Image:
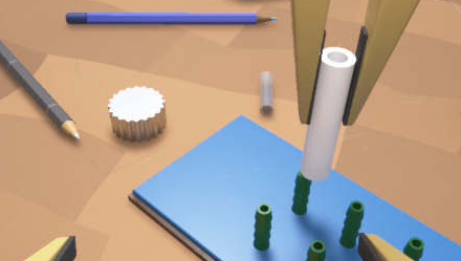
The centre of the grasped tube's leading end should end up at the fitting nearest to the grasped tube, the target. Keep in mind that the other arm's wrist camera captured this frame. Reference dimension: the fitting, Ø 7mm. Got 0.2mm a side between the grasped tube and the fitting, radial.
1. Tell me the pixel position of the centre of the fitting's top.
[304, 173]

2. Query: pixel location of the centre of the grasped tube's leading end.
[314, 170]

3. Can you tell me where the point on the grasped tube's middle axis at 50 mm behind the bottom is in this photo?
[335, 66]

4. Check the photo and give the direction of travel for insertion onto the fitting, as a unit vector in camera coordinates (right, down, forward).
[-0.02, 0.72, 0.69]

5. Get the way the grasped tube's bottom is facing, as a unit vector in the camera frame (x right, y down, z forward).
[-0.05, 0.74, 0.67]

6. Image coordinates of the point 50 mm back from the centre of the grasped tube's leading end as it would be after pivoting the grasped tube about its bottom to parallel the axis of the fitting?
[331, 68]

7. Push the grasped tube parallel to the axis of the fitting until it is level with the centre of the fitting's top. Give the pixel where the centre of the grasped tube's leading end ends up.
[314, 173]

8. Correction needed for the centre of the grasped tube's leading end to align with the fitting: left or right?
left
